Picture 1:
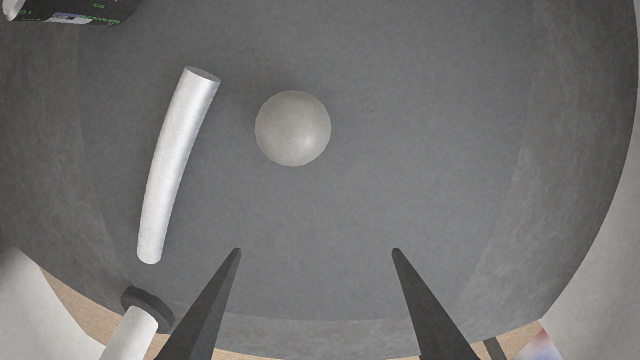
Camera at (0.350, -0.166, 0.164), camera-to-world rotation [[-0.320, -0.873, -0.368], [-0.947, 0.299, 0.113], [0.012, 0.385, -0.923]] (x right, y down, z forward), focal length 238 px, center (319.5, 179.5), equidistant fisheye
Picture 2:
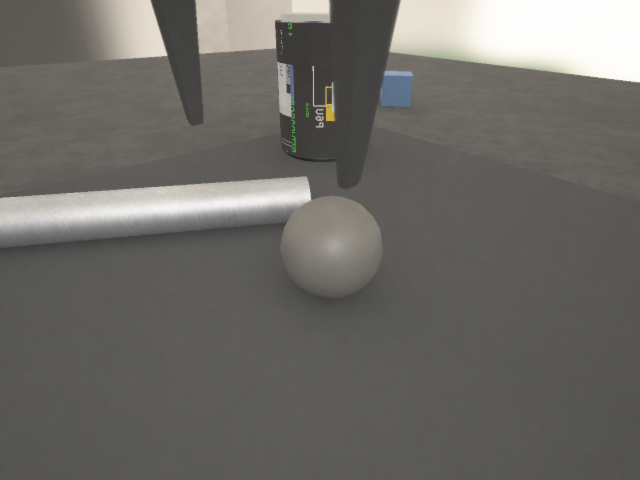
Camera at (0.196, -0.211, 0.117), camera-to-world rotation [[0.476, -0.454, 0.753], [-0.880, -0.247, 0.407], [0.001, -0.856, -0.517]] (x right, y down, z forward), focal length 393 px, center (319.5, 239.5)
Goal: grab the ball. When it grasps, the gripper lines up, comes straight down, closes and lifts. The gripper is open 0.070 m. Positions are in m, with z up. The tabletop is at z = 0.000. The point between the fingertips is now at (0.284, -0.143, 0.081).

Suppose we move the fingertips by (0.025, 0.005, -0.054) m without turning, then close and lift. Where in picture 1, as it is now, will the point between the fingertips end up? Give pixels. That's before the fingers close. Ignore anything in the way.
(295, 166)

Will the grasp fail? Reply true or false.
true

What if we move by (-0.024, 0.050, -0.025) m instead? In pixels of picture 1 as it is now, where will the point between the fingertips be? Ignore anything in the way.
(255, 272)

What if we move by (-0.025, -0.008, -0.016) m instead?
(344, 263)
